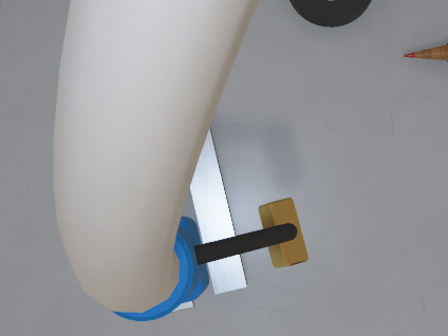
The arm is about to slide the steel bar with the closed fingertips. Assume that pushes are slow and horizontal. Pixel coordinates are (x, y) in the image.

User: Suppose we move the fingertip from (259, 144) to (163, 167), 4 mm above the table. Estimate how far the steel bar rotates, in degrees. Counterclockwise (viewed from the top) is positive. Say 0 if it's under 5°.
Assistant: 37
